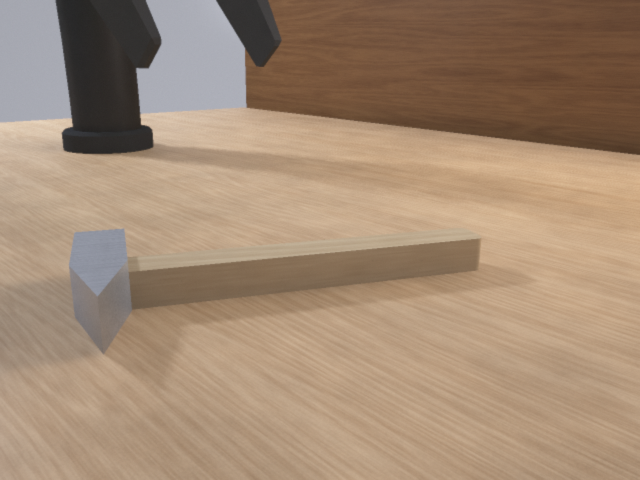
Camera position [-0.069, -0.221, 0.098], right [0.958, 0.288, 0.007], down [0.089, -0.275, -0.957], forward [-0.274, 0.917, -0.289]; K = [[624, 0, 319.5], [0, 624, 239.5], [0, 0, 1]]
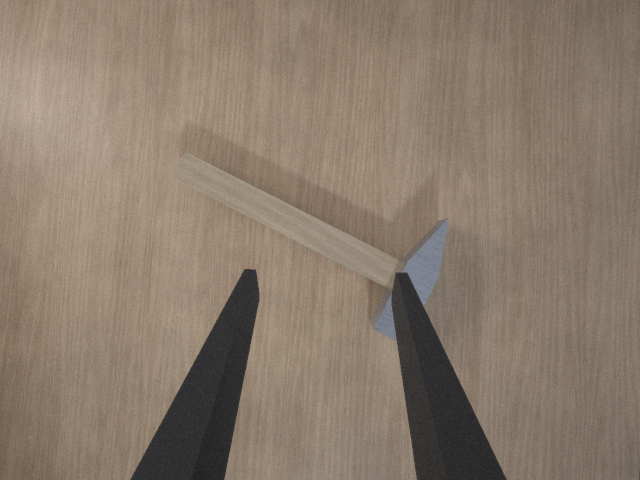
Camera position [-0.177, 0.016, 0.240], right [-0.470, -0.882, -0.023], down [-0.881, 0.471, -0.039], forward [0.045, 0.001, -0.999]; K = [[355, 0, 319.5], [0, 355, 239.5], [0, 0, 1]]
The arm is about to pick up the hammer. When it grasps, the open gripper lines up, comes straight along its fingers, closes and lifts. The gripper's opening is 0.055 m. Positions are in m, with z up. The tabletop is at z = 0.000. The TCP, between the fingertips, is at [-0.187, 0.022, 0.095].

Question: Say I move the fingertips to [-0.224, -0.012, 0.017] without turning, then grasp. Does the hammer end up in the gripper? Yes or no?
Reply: Yes

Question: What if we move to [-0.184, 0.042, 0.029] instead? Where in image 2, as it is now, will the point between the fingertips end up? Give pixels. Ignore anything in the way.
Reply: [294, 284]

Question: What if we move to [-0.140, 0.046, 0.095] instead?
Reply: [222, 208]

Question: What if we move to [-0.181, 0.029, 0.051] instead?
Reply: [308, 271]

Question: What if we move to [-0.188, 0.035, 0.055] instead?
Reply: [304, 290]

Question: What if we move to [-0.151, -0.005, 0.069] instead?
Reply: [340, 184]

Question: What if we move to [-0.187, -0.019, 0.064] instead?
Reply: [398, 239]

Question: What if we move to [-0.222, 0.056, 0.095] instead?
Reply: [292, 399]

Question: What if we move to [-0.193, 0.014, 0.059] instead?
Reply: [346, 280]
